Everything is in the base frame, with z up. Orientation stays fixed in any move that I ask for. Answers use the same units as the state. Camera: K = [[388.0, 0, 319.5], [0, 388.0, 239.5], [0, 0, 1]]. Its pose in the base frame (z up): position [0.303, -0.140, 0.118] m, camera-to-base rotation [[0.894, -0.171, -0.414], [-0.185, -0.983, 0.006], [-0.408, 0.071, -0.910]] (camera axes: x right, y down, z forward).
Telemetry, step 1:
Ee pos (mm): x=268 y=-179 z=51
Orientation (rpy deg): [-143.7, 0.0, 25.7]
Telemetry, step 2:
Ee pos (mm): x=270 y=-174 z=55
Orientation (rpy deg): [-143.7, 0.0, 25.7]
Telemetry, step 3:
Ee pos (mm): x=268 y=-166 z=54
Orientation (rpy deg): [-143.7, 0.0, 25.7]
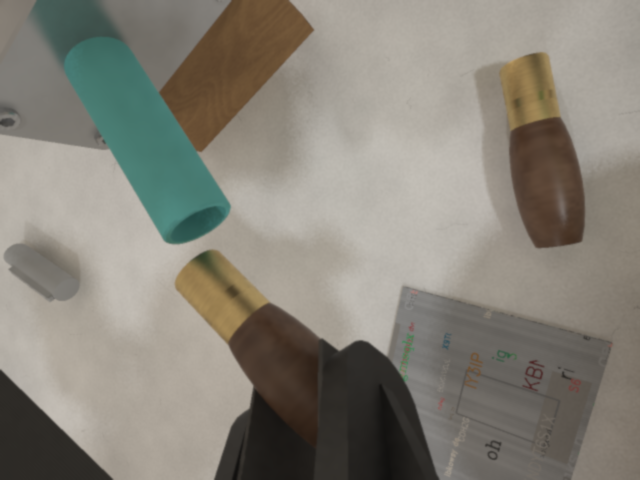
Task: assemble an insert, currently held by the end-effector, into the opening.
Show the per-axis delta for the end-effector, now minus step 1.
x=0 y=13 z=3
